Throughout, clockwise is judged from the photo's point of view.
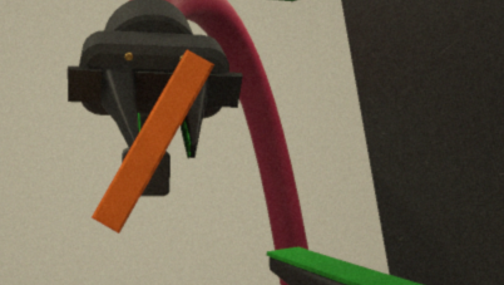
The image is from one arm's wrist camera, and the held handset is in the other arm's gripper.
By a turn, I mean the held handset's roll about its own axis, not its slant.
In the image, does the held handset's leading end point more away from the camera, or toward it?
Toward

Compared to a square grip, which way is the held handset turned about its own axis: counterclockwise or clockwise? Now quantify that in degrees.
Clockwise, 28°

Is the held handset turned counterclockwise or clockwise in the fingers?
Clockwise
